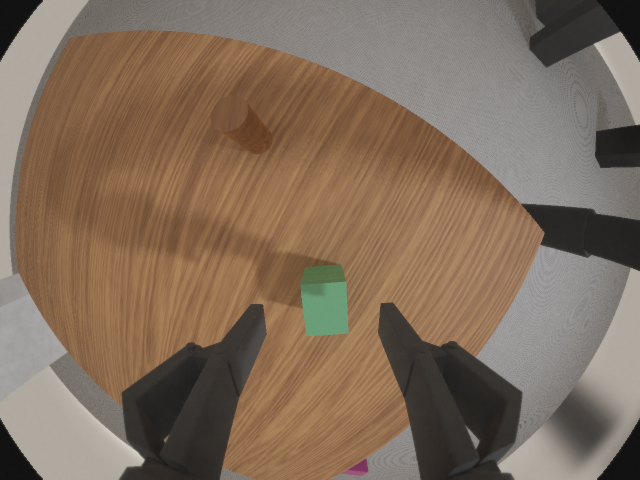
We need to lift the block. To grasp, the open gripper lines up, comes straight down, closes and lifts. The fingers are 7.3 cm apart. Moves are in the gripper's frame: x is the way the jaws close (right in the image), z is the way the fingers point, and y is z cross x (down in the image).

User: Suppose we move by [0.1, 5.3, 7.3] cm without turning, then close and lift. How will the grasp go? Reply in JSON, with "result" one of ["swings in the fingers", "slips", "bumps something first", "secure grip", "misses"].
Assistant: {"result": "misses"}

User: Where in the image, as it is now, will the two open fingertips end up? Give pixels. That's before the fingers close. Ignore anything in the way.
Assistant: [288, 330] and [360, 330]

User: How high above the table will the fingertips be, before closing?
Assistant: 2.1 cm

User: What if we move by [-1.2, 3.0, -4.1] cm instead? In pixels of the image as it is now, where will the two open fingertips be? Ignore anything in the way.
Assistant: [236, 395] and [367, 399]

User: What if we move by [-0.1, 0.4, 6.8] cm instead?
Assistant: [281, 288] and [360, 287]

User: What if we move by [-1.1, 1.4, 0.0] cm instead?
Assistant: [251, 336] and [360, 337]

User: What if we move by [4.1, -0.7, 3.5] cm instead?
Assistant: [328, 289] and [419, 285]
